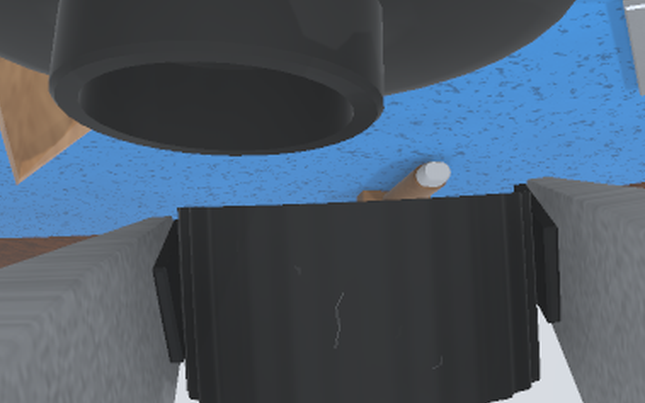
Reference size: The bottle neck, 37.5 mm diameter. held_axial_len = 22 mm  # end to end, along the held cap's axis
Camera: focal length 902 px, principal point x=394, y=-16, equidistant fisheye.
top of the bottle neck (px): x=215, y=112
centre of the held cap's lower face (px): x=354, y=201
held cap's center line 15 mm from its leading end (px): x=360, y=324
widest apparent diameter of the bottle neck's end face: 323 px
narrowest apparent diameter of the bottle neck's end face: 102 px
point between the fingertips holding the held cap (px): x=354, y=247
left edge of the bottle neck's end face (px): x=58, y=105
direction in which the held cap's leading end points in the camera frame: [-0.05, -0.97, 0.24]
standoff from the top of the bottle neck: 7.4 mm
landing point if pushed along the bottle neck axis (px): x=353, y=143
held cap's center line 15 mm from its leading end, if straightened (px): x=355, y=325

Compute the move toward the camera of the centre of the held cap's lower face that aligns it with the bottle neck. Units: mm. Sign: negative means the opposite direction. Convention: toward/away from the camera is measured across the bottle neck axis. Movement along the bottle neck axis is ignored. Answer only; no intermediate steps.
+10.8

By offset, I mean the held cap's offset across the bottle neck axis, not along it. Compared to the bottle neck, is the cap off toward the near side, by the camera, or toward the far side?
Toward the far side, 10.8 mm.

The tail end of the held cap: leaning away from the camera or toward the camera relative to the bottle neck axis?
away

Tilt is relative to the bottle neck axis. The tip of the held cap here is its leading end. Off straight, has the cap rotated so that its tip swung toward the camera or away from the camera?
Toward the camera

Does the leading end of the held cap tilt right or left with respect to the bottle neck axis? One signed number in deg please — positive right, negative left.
-3

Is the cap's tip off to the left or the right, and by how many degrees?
The left, 3°
